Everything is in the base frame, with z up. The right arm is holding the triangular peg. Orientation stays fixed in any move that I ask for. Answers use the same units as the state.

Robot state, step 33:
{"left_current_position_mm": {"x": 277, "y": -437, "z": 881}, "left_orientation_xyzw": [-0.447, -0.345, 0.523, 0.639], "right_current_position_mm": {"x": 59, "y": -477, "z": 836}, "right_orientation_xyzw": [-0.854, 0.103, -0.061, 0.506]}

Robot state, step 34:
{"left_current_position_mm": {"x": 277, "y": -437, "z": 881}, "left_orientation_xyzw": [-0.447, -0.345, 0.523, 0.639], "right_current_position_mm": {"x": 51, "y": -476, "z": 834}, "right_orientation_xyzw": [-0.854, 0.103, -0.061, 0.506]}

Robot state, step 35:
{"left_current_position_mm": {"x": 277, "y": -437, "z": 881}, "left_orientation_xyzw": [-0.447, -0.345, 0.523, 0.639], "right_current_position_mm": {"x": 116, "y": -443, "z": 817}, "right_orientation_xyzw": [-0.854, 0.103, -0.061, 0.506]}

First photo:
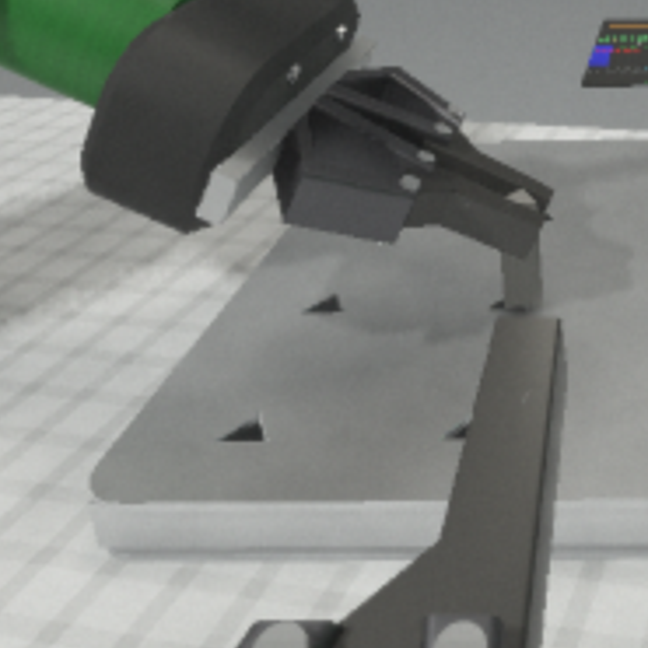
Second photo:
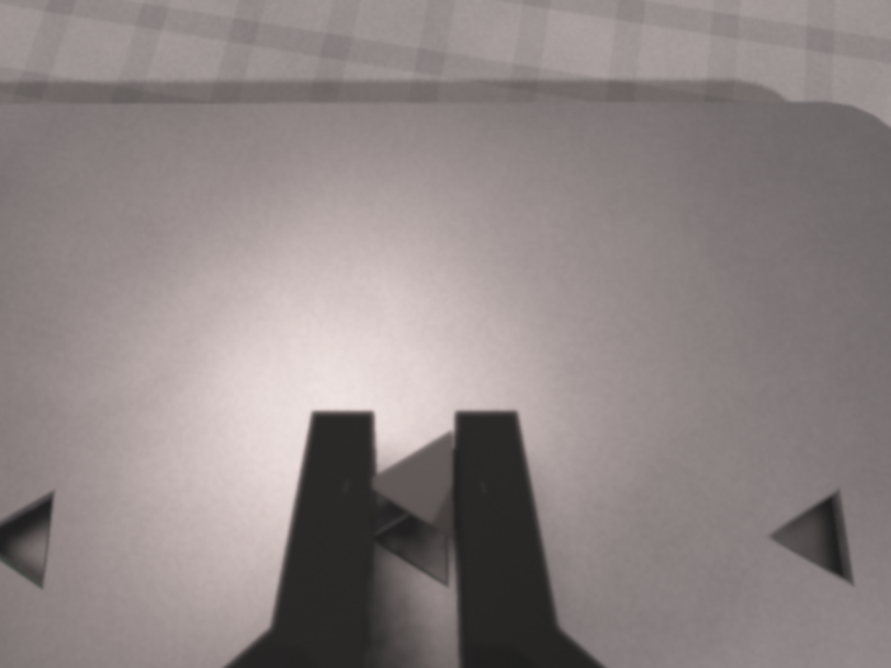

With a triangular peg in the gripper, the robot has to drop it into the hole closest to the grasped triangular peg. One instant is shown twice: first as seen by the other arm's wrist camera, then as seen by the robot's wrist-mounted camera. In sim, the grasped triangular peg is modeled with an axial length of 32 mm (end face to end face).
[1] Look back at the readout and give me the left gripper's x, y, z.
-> {"x": 277, "y": -437, "z": 881}
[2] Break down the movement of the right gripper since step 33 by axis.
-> {"x": 57, "y": 34, "z": -19}
